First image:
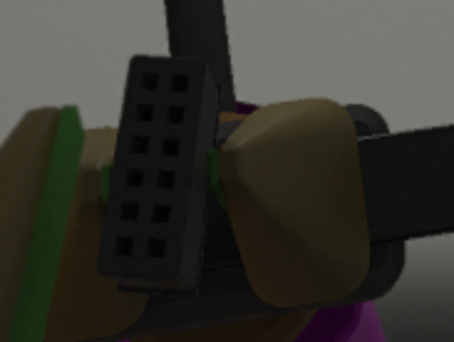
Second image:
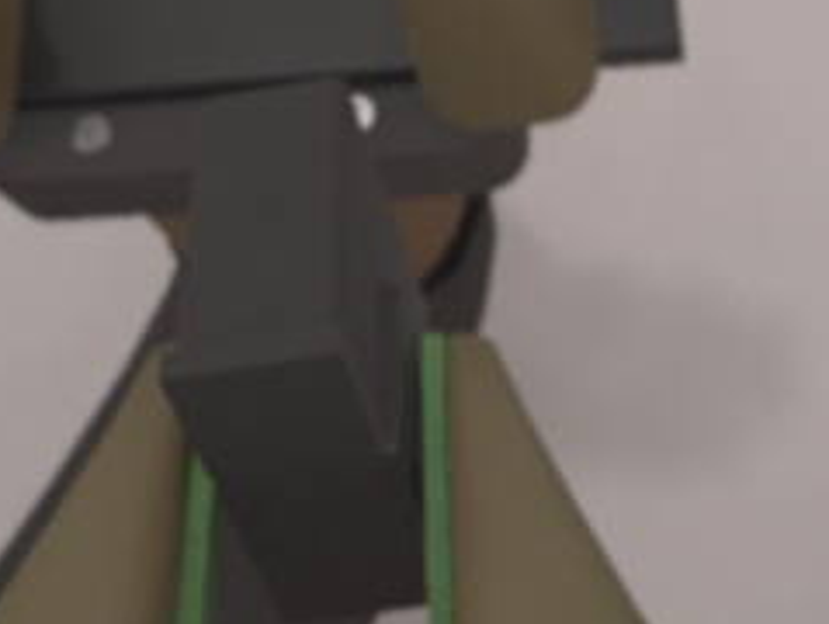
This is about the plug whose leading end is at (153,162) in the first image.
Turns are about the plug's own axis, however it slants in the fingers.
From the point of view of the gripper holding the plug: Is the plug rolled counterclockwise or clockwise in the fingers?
Counterclockwise

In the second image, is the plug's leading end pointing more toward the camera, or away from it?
Away
